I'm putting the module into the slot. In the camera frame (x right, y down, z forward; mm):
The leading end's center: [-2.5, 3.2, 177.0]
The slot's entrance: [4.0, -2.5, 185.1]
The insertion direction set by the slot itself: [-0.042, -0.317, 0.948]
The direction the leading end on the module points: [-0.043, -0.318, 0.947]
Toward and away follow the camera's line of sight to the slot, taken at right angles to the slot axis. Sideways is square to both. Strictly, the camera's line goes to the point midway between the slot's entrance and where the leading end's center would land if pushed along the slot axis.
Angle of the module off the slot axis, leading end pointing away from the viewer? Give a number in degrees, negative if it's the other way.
0
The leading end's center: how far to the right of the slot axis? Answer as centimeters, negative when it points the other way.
-0.72
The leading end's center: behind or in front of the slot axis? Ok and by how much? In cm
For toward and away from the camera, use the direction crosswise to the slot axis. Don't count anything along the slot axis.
behind, 0.19 cm
